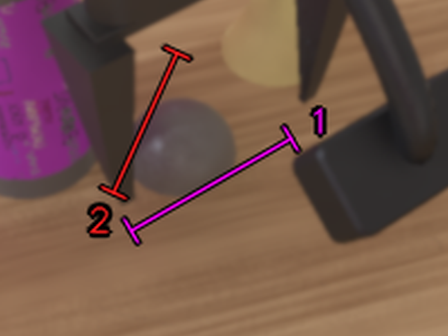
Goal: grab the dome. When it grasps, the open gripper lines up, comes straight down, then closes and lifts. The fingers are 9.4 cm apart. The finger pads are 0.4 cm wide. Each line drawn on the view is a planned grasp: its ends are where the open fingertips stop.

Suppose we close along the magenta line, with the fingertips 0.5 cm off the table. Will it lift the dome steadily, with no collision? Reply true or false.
false
